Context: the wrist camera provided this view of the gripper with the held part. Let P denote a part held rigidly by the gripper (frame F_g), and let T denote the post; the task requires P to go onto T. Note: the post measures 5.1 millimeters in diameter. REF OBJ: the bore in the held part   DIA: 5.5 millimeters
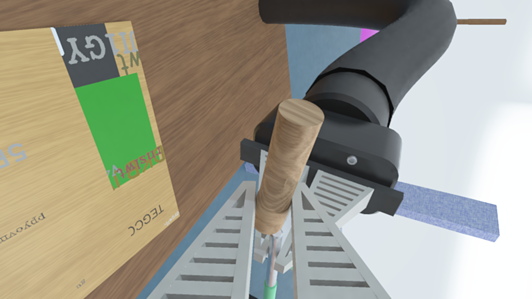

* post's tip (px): (276, 232)
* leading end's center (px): (267, 220)
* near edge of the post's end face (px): (276, 236)
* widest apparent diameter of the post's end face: 10 px
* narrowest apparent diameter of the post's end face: 9 px
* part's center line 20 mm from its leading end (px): (279, 183)
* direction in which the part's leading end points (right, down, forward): [-0.17, 0.72, 0.67]
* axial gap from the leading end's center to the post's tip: 12.1 mm
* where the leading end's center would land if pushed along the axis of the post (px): (265, 239)
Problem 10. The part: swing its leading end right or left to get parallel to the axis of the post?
right
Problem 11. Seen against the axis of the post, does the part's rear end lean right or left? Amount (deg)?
8° right
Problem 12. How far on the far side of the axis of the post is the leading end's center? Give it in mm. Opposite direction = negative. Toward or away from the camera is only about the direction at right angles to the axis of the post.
-3.5
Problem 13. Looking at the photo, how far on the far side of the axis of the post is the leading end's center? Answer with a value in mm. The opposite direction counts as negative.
-3.5
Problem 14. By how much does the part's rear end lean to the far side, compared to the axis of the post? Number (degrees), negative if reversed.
-1
